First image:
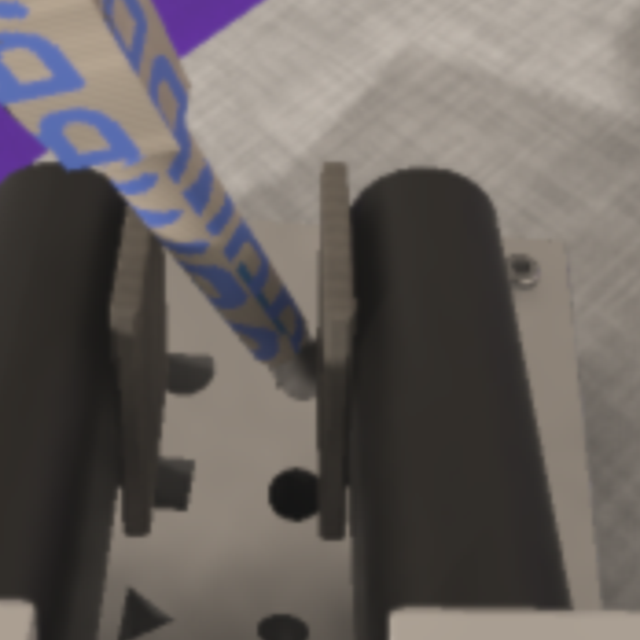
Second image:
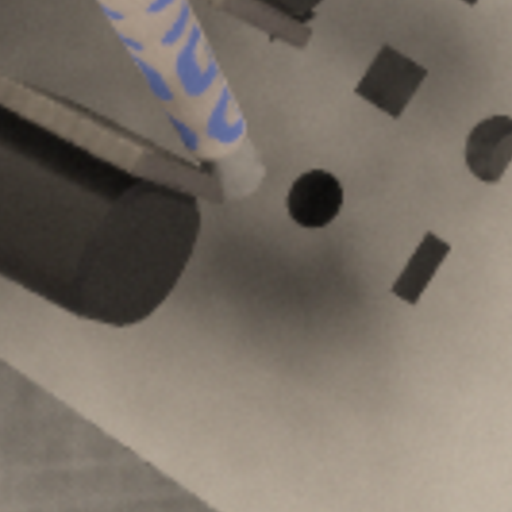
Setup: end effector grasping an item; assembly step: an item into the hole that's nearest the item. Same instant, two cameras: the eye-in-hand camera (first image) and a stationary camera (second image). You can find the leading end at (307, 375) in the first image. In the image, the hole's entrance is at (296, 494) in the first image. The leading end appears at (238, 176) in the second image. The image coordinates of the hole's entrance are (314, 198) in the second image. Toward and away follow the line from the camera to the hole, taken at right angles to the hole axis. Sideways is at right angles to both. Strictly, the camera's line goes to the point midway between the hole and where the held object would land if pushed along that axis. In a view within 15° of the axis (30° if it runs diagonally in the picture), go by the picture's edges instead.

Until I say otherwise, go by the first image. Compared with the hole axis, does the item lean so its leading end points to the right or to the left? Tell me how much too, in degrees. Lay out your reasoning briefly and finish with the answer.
Leading end at (307, 375)
30 mm back along its center line: (167, 179)
If it were straight, that would be at (304, 124)
The difference has a component of 136.5 px to the left
At about 13.05 px/mm, that's 136.5 / 13.05 = 10.5 mm
Its tail end leans asin(10.5 / 30) = 20° that way, so its leading end points to the right
Answer: right, 20°
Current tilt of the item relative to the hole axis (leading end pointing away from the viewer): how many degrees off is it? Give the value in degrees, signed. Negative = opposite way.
7
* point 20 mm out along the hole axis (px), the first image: (293, 355)
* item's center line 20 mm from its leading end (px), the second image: (170, 49)
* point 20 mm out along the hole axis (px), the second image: (230, 158)
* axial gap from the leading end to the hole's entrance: 17.1 mm
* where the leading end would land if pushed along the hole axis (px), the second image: (310, 210)
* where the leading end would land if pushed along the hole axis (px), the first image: (308, 492)
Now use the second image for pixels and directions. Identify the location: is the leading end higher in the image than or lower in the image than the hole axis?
lower
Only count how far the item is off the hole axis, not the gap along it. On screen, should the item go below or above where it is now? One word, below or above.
above
